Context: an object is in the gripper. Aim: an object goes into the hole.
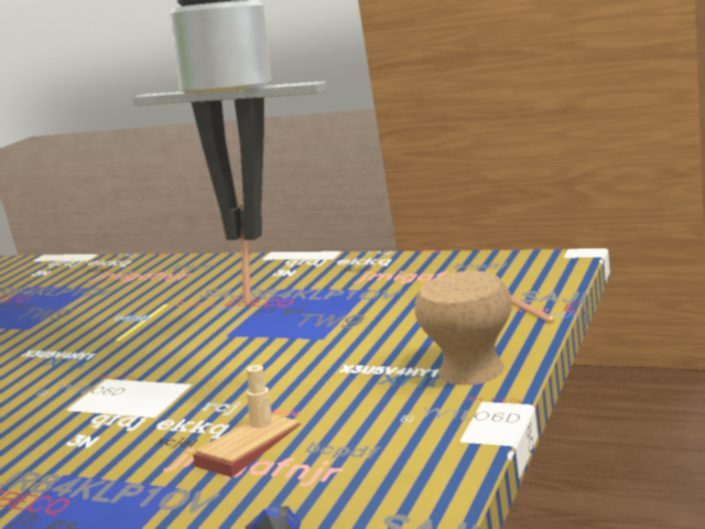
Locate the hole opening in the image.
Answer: (254, 367)
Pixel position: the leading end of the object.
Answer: (246, 303)
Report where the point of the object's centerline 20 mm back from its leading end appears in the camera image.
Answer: (245, 273)
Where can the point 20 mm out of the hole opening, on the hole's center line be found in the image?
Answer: (251, 339)
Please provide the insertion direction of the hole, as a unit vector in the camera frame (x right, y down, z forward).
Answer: [0.09, 0.97, 0.24]
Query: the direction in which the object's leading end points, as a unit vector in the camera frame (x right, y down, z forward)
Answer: [0.03, 1.00, 0.06]
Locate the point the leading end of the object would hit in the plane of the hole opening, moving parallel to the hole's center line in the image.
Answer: (254, 367)
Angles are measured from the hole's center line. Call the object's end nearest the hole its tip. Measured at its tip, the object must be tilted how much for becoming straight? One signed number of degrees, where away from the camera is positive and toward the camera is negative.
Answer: +10°
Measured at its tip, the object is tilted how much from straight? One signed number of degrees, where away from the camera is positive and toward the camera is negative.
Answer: -10°
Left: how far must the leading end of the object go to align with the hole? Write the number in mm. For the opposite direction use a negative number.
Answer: 0.1
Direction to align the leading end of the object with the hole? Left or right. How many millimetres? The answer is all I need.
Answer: 0.1 mm left
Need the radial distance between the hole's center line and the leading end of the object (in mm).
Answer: 0.1
